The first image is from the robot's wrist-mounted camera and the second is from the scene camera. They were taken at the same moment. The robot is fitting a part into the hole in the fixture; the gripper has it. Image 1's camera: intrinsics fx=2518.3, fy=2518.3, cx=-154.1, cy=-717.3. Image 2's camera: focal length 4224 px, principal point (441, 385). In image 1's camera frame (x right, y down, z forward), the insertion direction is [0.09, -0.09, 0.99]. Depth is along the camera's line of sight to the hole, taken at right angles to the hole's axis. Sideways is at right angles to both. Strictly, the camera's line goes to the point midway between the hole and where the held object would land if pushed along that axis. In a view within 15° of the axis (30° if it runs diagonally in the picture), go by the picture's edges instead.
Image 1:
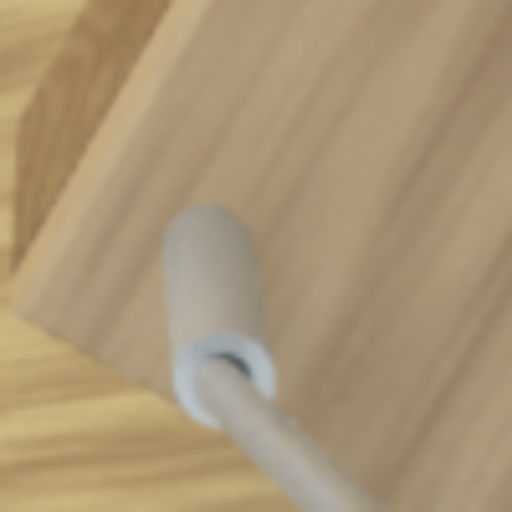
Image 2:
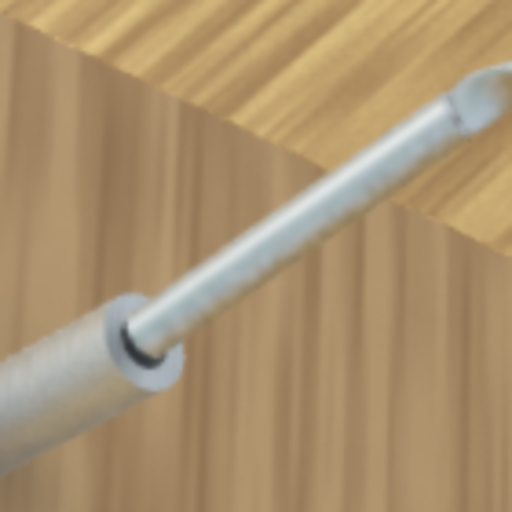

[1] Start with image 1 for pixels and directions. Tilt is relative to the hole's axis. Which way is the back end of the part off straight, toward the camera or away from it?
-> Toward the camera, by 8°.
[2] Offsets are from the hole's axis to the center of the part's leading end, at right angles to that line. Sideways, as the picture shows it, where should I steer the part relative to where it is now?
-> Further right
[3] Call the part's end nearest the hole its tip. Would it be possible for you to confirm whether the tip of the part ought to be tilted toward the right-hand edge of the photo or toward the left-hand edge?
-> It ought to be tilted toward the right-hand edge.
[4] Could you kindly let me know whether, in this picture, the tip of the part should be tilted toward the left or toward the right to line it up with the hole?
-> The tip should be tilted toward the right.
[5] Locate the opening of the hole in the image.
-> (224, 380)
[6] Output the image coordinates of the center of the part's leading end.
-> (213, 382)
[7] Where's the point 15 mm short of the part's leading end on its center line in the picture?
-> (296, 463)
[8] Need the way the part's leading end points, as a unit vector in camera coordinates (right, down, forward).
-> [-0.20, 0.09, 0.98]
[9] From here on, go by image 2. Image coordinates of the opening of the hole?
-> (143, 341)
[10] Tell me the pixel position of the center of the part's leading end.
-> (141, 337)
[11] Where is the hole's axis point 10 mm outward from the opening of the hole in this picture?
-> (241, 289)
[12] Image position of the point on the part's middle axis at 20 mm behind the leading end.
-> (369, 176)
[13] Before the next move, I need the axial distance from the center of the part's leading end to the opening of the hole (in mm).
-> 0.6
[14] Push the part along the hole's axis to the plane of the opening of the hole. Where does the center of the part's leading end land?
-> (135, 341)
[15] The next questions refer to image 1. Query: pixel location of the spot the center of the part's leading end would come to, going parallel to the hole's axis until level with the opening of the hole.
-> (213, 377)
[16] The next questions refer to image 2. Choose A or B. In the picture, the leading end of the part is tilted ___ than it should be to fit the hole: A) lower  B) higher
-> A
